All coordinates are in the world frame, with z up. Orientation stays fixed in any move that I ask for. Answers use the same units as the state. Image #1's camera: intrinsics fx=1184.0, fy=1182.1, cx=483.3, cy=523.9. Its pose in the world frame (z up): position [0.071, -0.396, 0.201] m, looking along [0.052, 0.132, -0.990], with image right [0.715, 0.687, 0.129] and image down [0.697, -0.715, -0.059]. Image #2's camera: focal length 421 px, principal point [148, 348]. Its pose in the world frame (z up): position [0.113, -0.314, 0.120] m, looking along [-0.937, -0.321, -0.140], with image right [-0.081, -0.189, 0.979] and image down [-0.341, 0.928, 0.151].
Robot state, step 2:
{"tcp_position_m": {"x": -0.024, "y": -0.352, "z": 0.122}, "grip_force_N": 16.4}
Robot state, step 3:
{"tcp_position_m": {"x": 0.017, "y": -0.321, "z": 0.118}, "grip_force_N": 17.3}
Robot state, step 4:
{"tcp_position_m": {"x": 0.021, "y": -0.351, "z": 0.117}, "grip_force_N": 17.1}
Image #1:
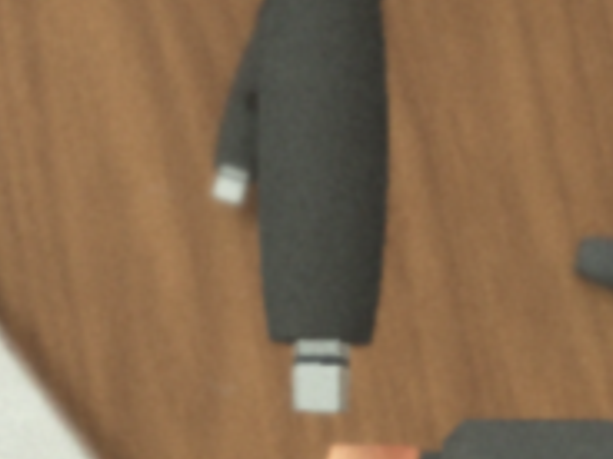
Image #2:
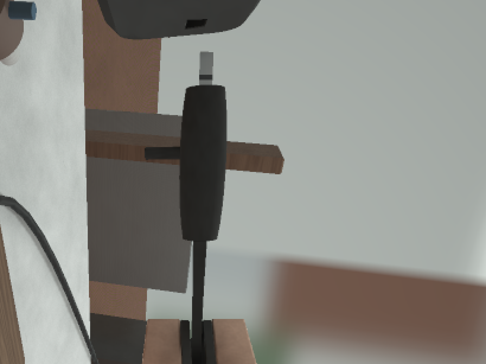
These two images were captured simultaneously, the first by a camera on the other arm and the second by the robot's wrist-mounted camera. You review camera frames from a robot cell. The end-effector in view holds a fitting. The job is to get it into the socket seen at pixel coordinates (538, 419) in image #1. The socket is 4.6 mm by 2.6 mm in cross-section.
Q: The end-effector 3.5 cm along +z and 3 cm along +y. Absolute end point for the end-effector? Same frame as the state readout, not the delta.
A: {"x": 0.021, "y": -0.321, "z": 0.152}
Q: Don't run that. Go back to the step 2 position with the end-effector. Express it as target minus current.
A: {"x": -0.045, "y": -0.001, "z": 0.005}
